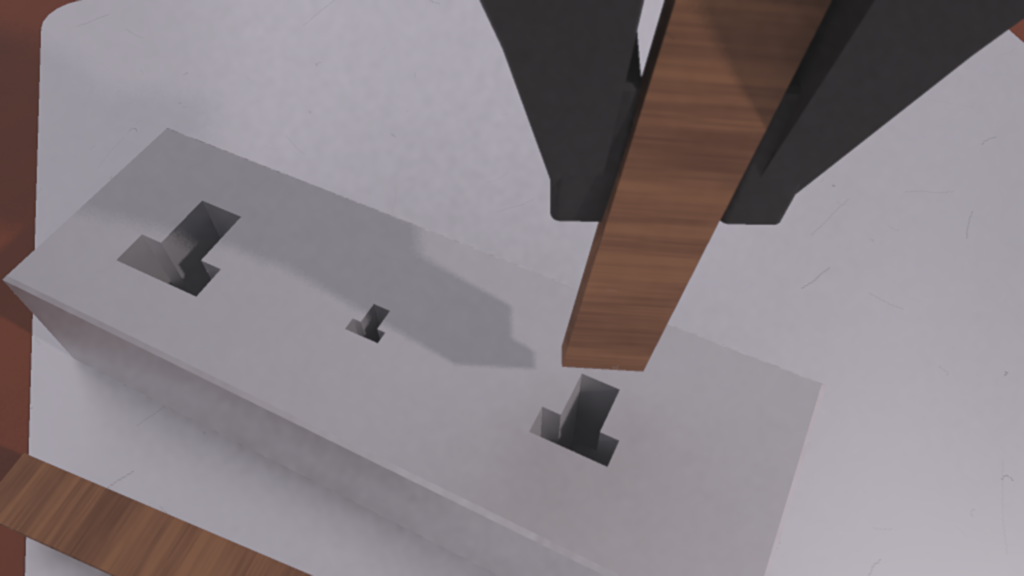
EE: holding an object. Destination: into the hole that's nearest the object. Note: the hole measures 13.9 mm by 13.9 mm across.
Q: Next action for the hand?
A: Tilt the object's back end 6° left, pivoting on its tip. Roll it 25° clockwise, as seen from its back end. Shift the object 0.5 cm to the near side. Then guide it straight in.

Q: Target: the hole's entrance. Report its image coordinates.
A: (584, 414)

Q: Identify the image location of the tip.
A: (600, 333)

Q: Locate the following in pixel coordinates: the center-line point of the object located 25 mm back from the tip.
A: (637, 235)

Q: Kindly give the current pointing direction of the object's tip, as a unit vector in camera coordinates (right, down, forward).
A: [-0.09, 0.54, 0.84]

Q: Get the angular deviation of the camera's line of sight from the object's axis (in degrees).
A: 32

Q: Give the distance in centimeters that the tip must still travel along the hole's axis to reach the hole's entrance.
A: 1.7 cm

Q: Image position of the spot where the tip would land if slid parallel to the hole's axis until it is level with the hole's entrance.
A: (592, 388)

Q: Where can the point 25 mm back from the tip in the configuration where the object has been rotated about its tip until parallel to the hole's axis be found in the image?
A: (618, 227)
